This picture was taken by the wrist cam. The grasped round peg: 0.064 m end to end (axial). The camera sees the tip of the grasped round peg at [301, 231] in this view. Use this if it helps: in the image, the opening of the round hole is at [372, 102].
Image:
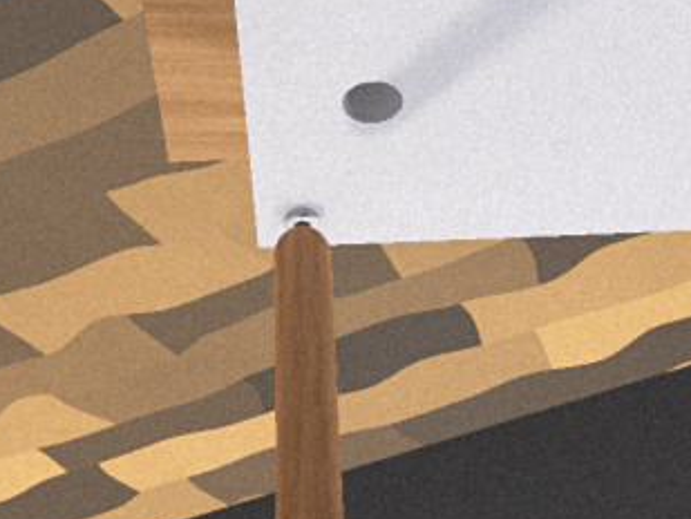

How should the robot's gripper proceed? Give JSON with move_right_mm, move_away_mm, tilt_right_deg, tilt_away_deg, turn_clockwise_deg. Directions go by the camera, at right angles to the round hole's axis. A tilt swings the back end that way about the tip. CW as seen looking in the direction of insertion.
{"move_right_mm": 8.4, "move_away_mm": -11.5, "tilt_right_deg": 0, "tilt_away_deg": -1, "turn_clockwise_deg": 0}
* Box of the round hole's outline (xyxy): [342, 81, 403, 123]
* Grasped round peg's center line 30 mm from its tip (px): [309, 487]
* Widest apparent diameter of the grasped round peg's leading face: 26 px
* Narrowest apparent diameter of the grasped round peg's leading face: 15 px
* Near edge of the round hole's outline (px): [372, 81]
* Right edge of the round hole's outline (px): [403, 101]
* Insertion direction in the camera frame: [-0.05, -0.72, 0.70]
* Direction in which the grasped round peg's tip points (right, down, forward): [-0.06, -0.72, 0.69]
